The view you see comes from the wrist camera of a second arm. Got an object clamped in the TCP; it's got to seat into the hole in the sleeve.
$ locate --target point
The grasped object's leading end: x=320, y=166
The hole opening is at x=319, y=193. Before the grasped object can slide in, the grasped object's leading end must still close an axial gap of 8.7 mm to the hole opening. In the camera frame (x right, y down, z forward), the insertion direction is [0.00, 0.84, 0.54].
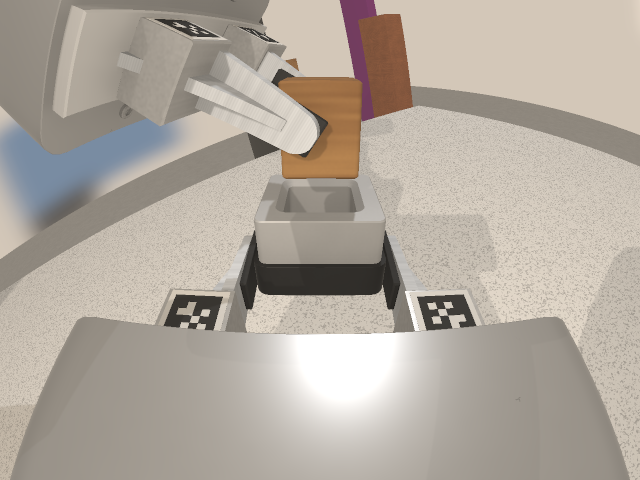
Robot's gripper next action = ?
It's lined up and straight, so guide it straight in.
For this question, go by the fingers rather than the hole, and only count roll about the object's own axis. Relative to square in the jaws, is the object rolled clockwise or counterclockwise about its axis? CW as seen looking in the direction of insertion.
Counterclockwise
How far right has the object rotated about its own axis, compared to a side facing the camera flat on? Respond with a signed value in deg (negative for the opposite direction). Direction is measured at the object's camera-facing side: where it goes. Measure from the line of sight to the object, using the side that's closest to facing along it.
0.1
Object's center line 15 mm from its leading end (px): x=320, y=116
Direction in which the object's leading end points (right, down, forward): [0.00, 0.84, 0.54]
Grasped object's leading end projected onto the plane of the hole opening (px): x=320, y=193
